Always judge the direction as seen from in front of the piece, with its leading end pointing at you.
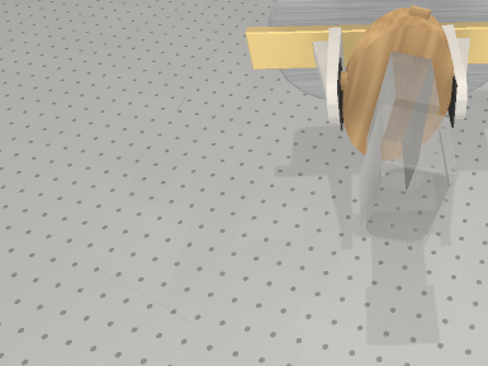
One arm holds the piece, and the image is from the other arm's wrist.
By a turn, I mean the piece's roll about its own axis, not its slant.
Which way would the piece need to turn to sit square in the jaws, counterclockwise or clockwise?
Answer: counterclockwise
